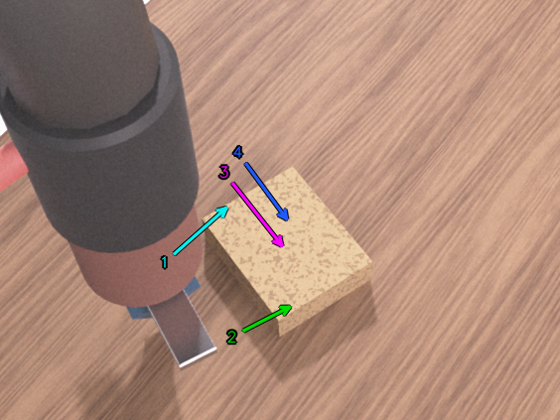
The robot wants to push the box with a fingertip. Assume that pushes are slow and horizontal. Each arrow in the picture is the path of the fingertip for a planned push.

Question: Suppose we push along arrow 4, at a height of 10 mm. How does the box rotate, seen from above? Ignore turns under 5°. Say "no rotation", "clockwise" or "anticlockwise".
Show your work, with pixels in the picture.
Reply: The push goes from (246, 163) to (286, 218).
In the picture, it goes mostly down.
The center of mass is at (286, 249).
The push's line passes right of the center of mass.
Pushing down, right of the center of mass, turns it clockwise.
Answer: clockwise
